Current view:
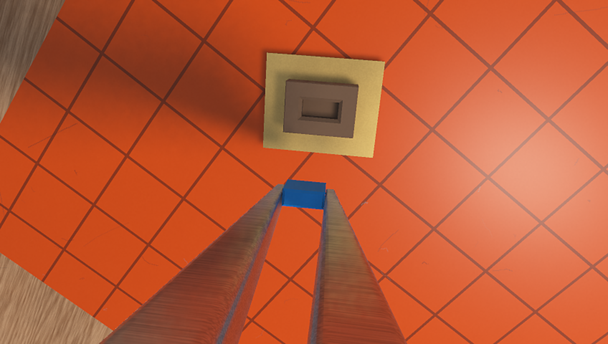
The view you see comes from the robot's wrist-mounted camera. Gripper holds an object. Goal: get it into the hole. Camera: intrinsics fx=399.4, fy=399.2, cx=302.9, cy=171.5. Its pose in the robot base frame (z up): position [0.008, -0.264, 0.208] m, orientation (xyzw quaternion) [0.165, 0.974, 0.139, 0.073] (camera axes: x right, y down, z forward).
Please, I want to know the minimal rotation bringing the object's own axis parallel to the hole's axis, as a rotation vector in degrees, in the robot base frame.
[-6, 4, 0]

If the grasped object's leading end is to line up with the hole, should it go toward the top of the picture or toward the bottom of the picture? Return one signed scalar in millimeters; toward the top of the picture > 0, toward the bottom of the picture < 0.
29.8

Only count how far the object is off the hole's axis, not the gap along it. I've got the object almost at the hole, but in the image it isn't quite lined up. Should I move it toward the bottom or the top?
top

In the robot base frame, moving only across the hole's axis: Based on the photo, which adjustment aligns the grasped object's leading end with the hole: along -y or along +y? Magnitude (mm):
-y, 26.7 mm

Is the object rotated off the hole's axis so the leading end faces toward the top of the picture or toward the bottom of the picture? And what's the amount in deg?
down, 7 deg

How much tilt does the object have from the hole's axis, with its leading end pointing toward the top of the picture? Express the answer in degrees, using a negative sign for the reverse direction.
-7

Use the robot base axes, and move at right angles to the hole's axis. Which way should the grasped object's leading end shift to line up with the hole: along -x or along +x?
-x

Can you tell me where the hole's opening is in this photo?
[319, 110]

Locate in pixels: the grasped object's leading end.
[306, 188]

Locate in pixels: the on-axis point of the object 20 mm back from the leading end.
[303, 199]

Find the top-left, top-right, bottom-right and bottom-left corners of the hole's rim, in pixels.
[302, 100], [339, 103], [337, 120], [301, 116]

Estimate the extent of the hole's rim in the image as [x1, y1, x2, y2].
[301, 100, 339, 120]

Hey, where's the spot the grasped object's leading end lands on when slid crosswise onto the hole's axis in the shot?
[315, 120]

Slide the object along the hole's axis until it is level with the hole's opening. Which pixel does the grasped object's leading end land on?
[311, 169]
